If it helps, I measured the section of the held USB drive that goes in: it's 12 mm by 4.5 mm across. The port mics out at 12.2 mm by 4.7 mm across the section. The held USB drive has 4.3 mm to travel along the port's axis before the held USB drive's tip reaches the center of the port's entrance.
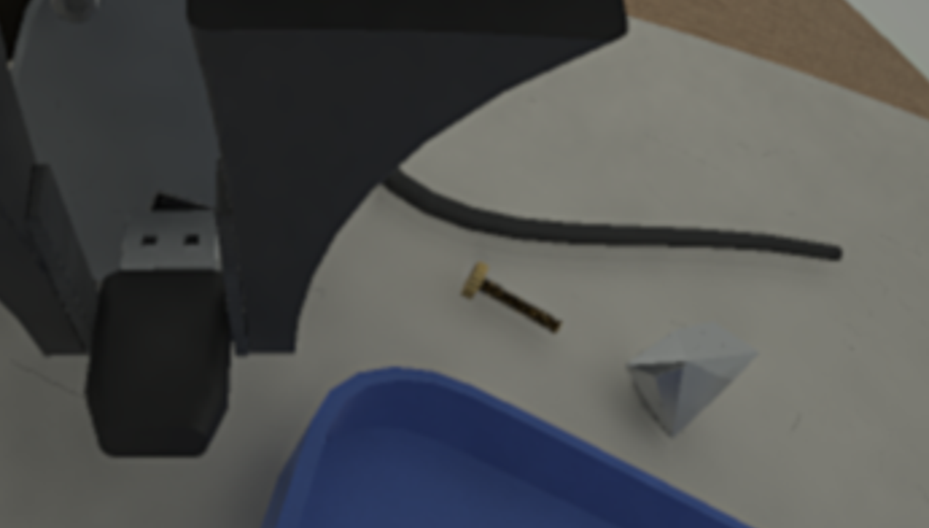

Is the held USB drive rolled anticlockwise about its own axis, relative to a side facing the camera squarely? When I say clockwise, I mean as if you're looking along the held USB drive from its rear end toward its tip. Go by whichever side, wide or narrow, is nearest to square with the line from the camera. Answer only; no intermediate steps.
Yes
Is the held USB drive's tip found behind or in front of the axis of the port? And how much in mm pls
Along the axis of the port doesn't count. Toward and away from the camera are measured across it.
In front, 2.1 mm
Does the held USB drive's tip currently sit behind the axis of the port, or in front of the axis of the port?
In front
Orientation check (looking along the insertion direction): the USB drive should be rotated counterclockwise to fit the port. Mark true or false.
False
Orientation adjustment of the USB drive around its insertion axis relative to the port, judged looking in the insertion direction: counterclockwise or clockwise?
clockwise
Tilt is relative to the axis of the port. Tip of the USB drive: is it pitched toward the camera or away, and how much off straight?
Toward, 6°
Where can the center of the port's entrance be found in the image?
(196, 218)
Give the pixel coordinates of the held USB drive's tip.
(175, 222)
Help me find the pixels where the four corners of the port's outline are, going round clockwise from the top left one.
(157, 191), (245, 218), (233, 244), (147, 219)
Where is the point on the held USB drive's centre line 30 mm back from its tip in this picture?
(155, 405)
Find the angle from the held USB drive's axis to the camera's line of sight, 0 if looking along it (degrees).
43°
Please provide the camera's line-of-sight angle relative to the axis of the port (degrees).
37°
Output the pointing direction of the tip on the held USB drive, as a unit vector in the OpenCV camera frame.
[0.00, -0.83, 0.56]
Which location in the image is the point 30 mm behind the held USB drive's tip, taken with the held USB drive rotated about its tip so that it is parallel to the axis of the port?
(150, 386)
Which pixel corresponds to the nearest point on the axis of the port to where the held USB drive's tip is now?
(193, 238)
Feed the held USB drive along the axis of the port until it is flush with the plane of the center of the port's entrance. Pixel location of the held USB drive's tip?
(178, 203)
